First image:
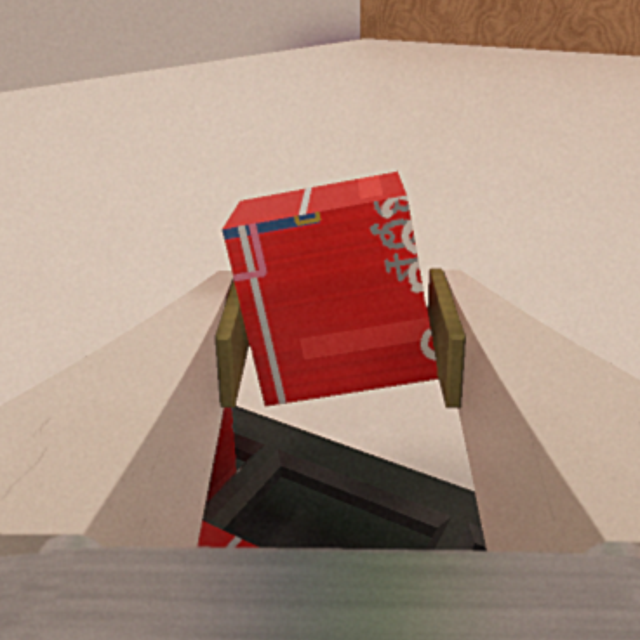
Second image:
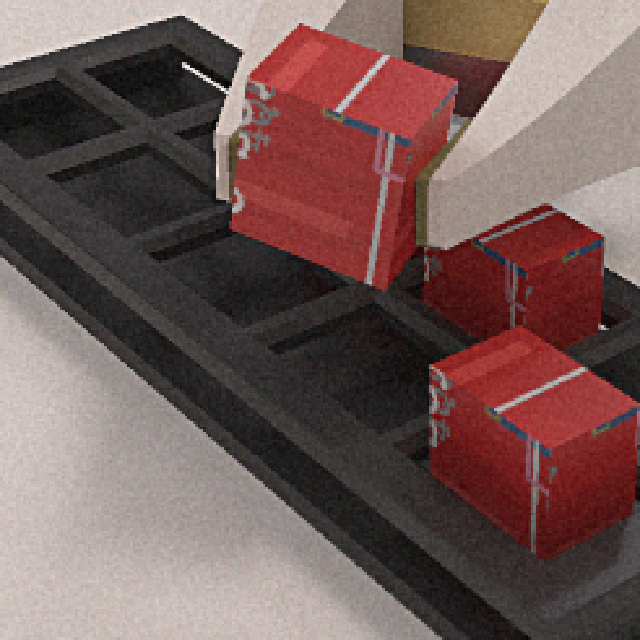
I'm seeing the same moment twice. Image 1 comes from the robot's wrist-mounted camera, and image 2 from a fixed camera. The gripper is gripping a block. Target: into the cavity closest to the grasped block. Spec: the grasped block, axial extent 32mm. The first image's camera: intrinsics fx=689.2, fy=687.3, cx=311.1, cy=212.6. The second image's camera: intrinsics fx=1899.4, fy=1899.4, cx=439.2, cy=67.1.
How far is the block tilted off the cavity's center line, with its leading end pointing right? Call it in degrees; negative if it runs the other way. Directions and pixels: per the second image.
-7
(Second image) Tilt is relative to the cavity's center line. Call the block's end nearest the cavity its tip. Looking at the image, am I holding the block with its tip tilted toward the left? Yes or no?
Yes
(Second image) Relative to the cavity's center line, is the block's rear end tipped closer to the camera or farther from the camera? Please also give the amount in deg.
closer, 9°
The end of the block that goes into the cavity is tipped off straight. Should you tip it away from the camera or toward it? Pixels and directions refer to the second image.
toward
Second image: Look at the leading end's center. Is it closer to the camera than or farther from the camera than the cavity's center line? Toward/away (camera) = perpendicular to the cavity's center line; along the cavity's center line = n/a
closer
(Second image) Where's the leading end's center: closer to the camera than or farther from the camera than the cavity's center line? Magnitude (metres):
closer, 0.005 m
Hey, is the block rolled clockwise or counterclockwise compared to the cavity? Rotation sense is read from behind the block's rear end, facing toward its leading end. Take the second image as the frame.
counterclockwise
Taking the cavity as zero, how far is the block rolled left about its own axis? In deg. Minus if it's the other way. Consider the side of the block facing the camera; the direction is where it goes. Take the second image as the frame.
-28
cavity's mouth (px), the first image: [323, 528]
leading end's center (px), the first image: [350, 366]
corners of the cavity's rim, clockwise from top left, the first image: [280, 457], [437, 519], [380, 624], [205, 538]
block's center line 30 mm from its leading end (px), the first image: [317, 208]
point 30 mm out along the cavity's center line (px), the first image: [321, 391]
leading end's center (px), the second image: [332, 228]
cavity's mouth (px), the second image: [377, 355]
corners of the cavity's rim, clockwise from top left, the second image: [266, 337], [374, 292], [492, 374], [381, 425]
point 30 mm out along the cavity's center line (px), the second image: [377, 213]
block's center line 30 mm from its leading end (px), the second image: [352, 88]
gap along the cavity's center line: 0.030 m
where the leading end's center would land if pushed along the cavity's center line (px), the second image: [334, 371]
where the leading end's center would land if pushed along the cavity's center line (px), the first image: [350, 498]
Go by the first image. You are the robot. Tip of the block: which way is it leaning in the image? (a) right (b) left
a
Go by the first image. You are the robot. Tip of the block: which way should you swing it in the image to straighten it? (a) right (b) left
b
